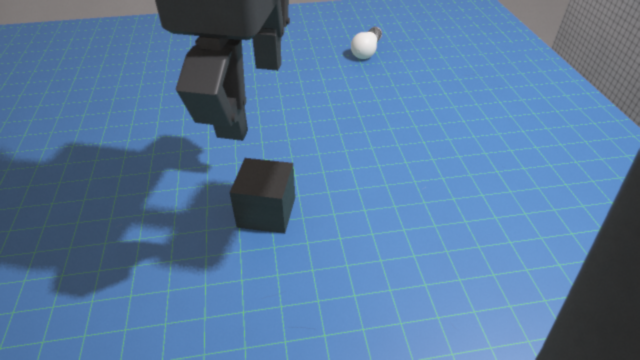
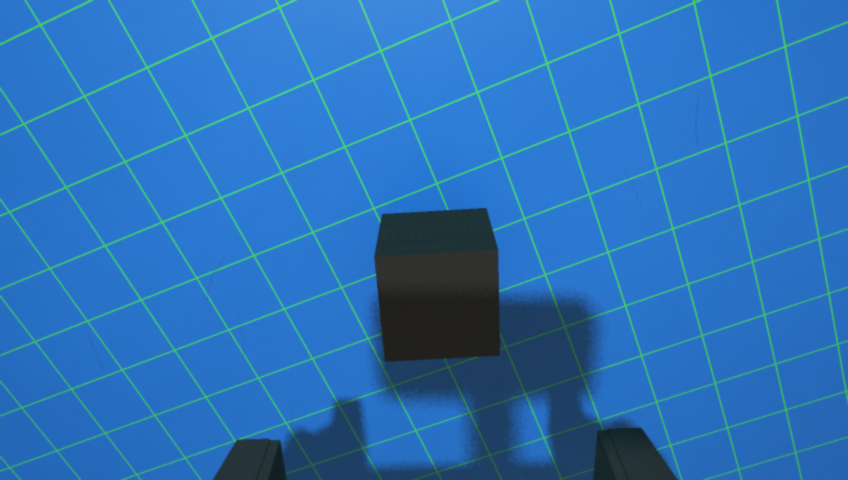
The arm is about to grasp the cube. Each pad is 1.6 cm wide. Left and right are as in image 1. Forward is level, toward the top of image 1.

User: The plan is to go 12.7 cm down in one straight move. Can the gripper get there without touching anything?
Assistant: No.
